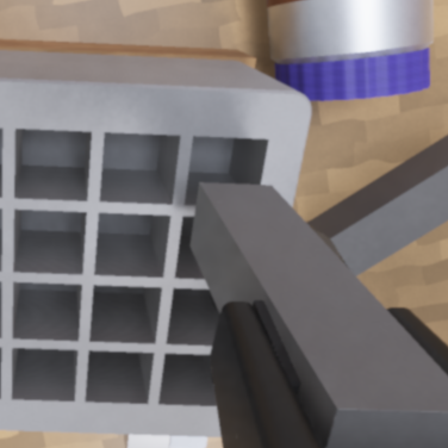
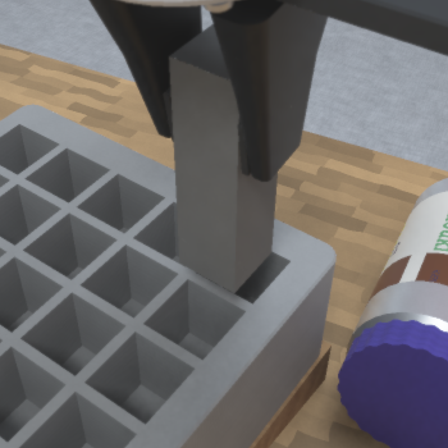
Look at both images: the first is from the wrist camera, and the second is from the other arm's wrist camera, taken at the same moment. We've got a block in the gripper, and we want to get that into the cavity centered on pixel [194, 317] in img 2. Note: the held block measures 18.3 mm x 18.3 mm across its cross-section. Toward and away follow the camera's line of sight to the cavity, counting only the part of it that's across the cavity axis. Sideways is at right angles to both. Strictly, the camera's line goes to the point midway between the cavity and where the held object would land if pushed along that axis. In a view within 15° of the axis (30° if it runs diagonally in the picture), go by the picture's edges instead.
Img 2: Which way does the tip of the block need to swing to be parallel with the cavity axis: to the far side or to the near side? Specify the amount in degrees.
1 deg to the near side
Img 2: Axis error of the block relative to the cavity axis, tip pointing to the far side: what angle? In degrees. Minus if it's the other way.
1
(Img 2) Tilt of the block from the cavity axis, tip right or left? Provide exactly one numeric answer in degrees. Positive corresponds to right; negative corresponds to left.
0
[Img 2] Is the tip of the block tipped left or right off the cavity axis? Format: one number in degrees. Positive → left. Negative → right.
0
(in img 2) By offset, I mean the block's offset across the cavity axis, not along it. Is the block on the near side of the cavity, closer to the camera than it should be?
No
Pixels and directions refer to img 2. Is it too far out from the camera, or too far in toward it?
Too far out from the camera, 13.1 mm.
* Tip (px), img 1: x=229, y=216
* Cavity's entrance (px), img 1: x=213, y=249
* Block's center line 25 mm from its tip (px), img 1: x=267, y=274
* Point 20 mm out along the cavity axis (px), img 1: x=236, y=292
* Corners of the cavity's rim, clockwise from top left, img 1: x=182, y=215, x=254, y=218, x=243, y=280, x=174, y=278
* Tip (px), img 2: x=225, y=257
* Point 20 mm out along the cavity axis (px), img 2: x=194, y=268
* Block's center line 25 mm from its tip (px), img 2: x=226, y=191
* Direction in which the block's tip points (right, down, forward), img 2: [0.03, 0.71, 0.71]
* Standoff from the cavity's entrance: 0.99 cm
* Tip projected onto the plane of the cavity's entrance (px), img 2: x=225, y=281
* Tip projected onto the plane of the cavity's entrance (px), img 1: x=218, y=199
